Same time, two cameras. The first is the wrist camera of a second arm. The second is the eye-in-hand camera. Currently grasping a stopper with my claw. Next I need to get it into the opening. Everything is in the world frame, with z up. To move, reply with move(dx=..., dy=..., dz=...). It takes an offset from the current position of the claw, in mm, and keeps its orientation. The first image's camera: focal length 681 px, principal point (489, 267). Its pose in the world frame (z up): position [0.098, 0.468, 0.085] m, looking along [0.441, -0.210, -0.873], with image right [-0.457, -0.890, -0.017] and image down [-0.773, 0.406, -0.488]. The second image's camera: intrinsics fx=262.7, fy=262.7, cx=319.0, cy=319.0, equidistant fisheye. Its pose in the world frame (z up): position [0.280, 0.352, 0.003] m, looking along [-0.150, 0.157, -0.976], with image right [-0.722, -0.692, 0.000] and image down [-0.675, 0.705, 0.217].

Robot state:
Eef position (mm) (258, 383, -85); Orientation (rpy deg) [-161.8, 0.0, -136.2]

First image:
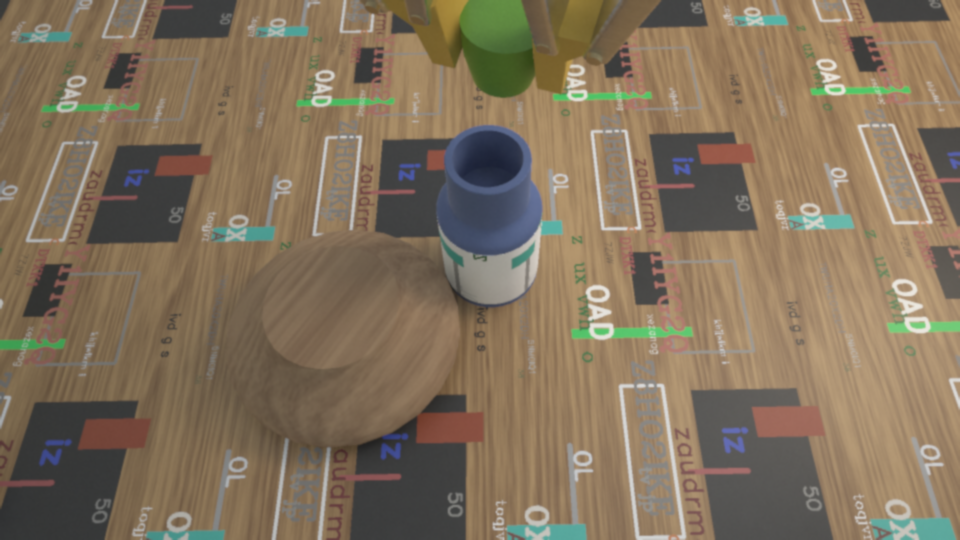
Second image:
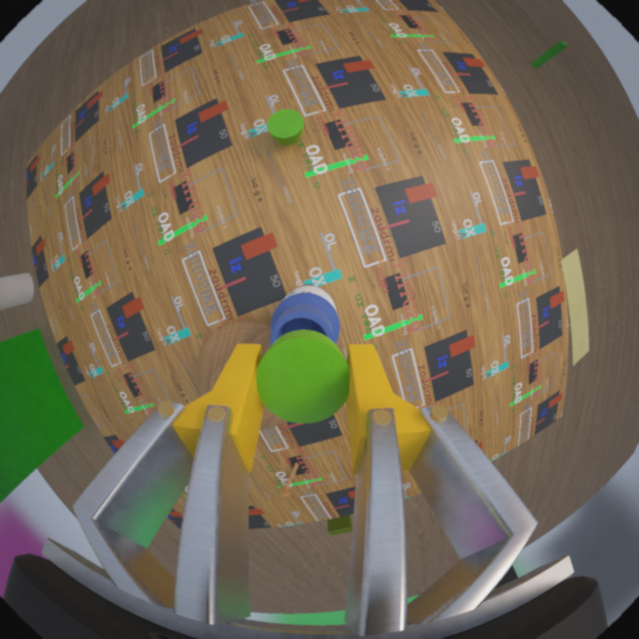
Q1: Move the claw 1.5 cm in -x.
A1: move(dx=-15, dy=0, dz=0)

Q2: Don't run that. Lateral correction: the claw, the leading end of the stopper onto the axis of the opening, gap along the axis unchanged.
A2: move(dx=-2, dy=8, dz=0)

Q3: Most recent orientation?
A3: [-161.8, 0.0, -136.2]
